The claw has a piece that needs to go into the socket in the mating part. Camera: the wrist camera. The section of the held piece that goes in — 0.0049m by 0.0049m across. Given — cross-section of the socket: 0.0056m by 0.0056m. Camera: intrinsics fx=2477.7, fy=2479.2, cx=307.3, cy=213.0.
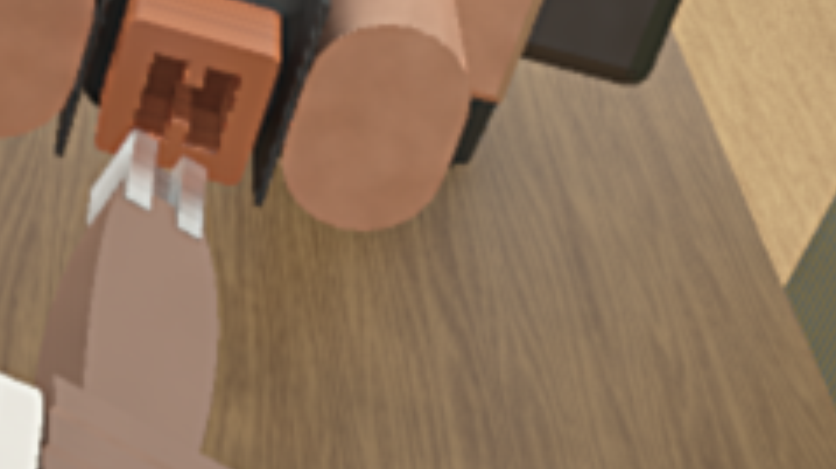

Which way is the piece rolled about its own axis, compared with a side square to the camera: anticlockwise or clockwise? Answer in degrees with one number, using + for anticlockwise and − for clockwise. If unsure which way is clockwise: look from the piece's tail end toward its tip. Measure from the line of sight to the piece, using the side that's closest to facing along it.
-26
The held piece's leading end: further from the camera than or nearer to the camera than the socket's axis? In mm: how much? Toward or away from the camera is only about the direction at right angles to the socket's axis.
further, 0.4 mm
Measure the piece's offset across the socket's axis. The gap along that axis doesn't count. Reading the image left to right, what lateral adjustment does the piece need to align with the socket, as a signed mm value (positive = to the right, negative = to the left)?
+1.7 mm
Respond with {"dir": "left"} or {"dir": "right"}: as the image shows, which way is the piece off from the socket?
{"dir": "left"}
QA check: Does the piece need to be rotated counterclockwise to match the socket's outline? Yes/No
Yes
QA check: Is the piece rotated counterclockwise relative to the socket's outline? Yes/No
No
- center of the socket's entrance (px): (185, 104)
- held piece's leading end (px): (149, 177)
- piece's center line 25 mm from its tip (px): (120, 417)
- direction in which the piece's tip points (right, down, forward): [0.00, -0.49, 0.87]
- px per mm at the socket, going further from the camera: 14.3
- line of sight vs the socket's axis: 27°
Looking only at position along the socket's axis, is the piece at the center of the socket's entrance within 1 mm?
no
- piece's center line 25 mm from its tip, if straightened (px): (118, 418)
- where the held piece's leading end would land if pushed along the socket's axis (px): (158, 106)
